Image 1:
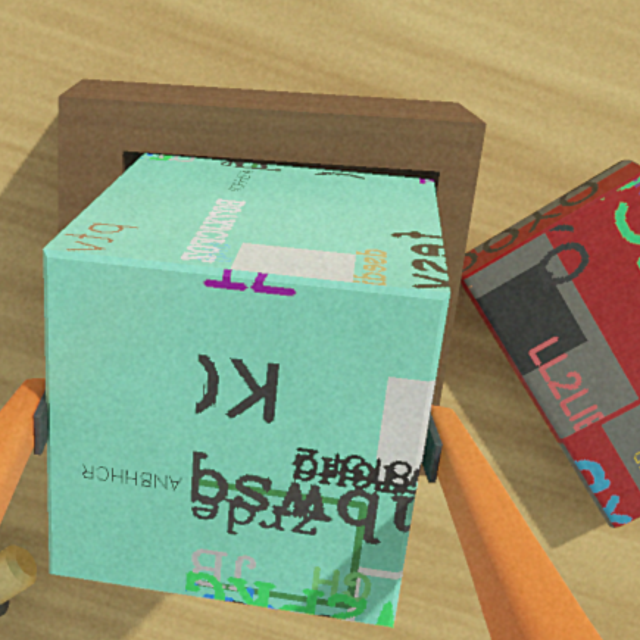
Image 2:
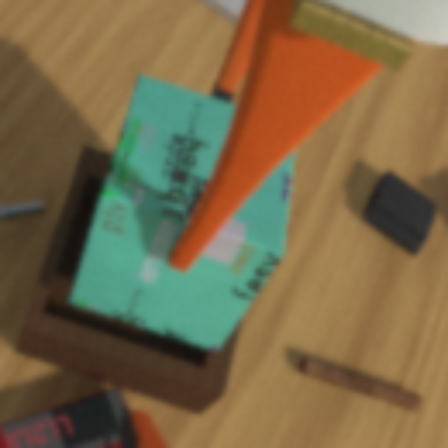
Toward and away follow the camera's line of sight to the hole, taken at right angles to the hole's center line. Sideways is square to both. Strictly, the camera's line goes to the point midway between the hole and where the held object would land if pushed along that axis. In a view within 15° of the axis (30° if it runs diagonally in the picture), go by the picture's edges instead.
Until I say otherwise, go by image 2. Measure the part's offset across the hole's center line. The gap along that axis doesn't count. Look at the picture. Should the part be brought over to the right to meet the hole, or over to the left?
left
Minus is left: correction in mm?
-4.5 mm
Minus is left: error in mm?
4.5 mm
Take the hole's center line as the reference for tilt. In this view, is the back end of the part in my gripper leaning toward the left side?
Yes
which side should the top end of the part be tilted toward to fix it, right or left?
right
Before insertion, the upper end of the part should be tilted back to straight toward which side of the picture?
Right
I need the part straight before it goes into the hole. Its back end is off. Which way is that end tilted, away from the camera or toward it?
Away from the camera.
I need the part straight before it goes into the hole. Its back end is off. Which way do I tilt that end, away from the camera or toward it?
Toward the camera.
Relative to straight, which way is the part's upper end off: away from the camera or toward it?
Its upper end is off away from the camera.
